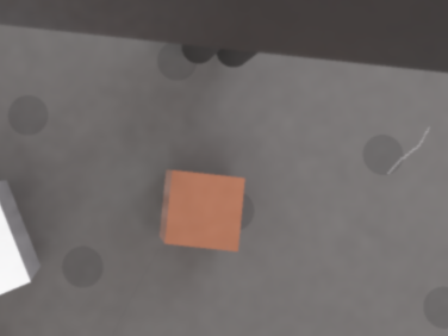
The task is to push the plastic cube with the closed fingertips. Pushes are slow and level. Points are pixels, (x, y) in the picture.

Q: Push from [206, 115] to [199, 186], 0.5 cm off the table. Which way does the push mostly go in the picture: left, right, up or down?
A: down

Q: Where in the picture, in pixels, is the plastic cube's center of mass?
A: [200, 208]

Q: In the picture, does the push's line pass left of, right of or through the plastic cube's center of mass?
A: Through it

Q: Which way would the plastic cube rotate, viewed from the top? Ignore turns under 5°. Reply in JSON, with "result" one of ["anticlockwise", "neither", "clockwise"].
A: {"result": "neither"}
